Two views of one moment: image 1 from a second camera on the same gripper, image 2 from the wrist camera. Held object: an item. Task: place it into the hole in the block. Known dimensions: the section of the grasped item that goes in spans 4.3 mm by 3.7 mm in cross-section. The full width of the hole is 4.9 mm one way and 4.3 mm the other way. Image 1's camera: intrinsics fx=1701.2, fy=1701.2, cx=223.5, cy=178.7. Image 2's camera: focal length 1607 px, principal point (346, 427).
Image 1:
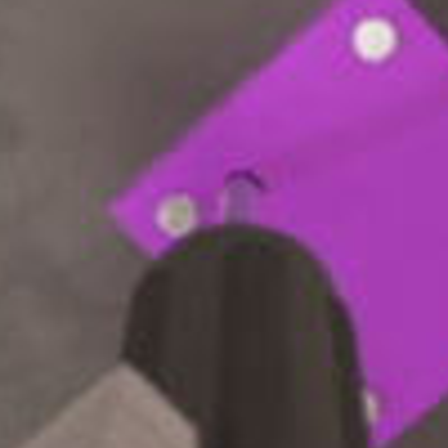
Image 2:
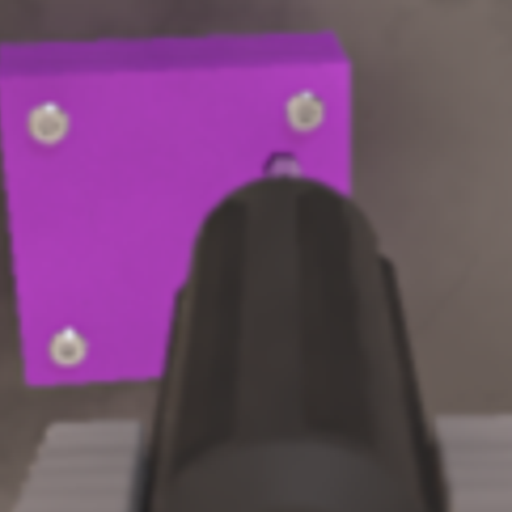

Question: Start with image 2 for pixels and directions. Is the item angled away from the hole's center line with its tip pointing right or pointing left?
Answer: Right
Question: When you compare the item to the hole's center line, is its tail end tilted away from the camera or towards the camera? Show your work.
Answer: Tip at (284, 172)
50 mm back along its center line: (286, 319)
If it were straight, that would be at (353, 363)
The difference has a component of 61.0 px towards the camera
At about 9.35 px/mm, that's 61.0 / 9.35 = 6.5 mm
Its tail end leans asin(6.5 / 50) = 7° that way, so its tip points away from the camera
Answer: Towards
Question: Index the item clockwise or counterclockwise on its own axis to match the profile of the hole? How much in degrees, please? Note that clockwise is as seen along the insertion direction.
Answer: Hard to tell from this view: probably between 5° clockwise and 24° counterclockwise. A closer look or another angle would help.
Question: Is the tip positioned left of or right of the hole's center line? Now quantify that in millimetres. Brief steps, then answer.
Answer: Tip at (284, 172), hole at (281, 168)
Gap along the axis ≈ 1.7 mm
Pushed straight in, it lands at (282, 167)
Its miss has a component of 1.2 px right
Scale that way ≈ 8.16 px/mm
Offset = 1.2 / 8.16 = 0.1 mm
Answer: Right, 0.1 mm
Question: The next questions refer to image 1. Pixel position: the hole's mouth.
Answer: (242, 189)
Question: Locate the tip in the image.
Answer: (240, 193)
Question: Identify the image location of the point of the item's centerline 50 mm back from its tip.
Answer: (235, 391)
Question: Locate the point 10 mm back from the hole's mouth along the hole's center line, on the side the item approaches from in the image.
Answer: (240, 206)
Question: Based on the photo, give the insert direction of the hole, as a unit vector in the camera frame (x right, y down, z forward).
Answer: [0.03, -0.17, 0.98]
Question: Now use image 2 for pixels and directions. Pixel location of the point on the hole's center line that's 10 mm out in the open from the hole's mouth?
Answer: (292, 199)
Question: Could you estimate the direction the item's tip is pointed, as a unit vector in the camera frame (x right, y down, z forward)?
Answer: [-0.04, -0.42, 0.91]
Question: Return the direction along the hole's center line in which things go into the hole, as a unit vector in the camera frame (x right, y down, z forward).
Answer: [-0.16, -0.50, 0.85]
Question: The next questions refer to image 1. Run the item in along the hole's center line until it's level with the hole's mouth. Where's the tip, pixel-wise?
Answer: (240, 190)
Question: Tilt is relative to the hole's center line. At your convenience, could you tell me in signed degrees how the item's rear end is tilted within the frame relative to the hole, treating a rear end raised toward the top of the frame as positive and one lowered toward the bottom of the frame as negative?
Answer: -9°
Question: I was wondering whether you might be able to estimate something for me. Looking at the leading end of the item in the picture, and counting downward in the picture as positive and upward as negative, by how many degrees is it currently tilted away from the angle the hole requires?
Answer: -9°
